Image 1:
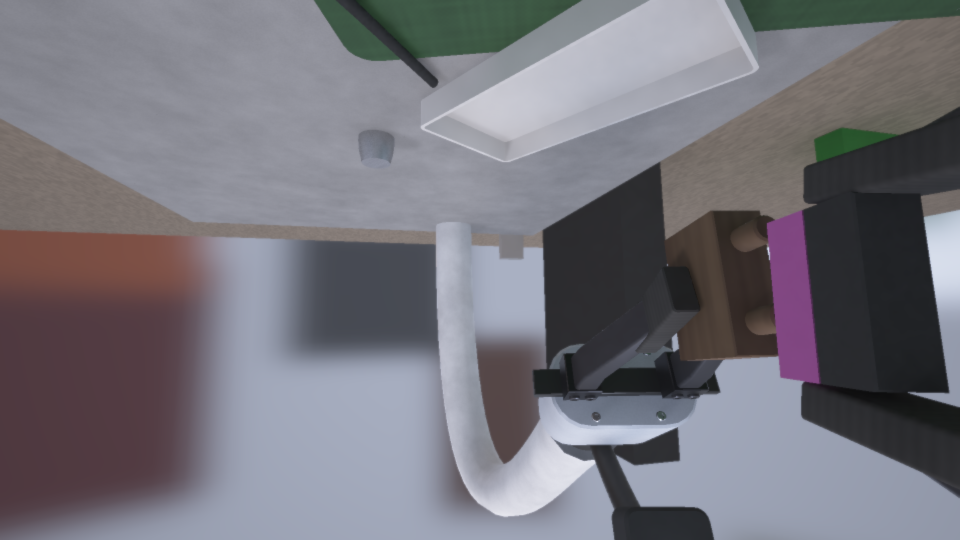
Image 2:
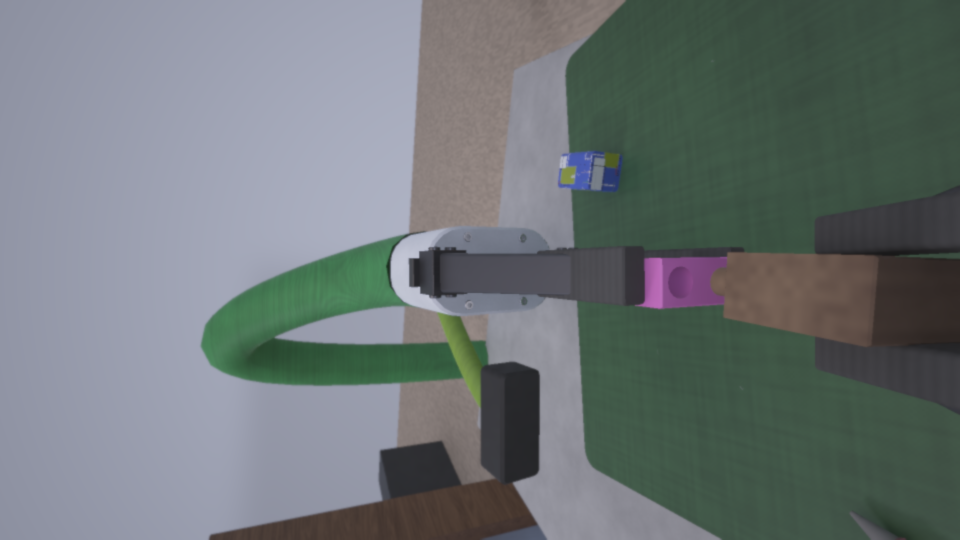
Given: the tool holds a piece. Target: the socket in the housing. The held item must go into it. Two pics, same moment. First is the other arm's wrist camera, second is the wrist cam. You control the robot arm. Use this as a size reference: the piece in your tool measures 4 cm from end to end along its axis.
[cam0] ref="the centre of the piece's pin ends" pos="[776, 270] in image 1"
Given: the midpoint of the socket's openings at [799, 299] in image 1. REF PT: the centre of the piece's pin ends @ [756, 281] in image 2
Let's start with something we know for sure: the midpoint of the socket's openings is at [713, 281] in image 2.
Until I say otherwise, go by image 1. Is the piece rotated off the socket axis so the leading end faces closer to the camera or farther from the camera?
farther

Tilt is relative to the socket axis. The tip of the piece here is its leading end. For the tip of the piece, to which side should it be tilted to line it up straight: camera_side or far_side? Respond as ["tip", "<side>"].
["tip", "camera_side"]

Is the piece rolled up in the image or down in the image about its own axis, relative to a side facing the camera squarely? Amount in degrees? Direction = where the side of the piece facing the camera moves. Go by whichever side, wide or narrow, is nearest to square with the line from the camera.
17° up

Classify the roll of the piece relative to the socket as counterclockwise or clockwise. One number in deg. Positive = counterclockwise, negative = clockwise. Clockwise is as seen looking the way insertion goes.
-2

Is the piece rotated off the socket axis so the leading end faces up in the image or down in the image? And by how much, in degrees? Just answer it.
5° up

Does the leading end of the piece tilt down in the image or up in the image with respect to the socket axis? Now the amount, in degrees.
5° up

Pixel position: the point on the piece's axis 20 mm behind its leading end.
[728, 286]

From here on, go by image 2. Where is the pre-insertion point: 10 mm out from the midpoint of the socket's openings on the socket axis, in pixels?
[747, 282]

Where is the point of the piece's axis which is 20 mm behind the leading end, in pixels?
[836, 289]

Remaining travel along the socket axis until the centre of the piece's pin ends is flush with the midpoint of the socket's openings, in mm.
7 mm

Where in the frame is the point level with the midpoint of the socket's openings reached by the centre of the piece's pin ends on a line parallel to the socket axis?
[733, 281]

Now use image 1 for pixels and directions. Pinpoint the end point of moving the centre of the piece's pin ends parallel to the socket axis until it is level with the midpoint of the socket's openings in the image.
[796, 266]
